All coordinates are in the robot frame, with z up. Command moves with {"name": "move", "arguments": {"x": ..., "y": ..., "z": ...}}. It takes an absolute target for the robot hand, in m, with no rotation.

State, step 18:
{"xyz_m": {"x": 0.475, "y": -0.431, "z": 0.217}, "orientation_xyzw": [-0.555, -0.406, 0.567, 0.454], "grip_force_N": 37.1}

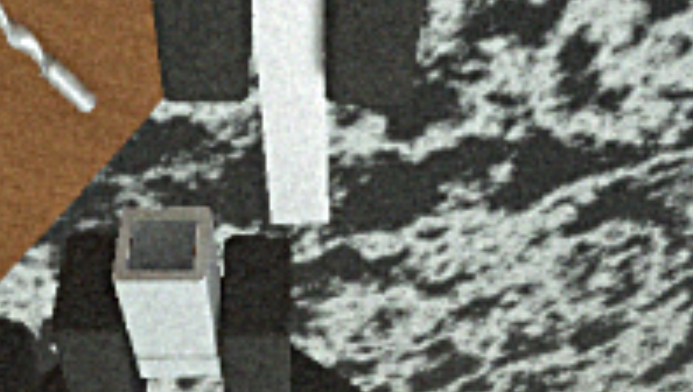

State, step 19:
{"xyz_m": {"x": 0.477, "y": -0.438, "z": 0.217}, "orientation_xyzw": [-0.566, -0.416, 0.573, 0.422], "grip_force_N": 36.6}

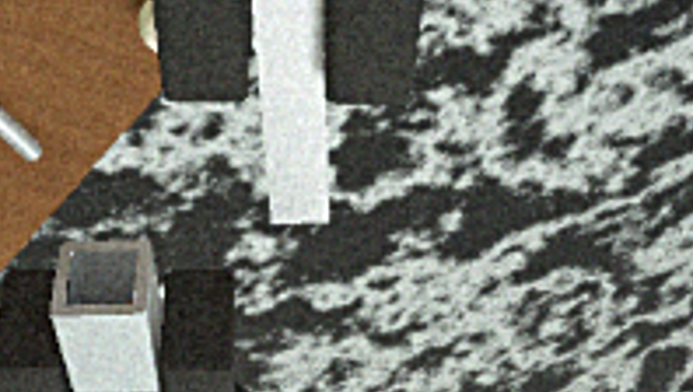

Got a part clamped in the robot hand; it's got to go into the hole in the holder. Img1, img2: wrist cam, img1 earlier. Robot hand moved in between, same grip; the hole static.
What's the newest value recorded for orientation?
[-0.566, -0.416, 0.573, 0.422]
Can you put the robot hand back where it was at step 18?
{"name": "move", "arguments": {"x": 0.475, "y": -0.431, "z": 0.217}}
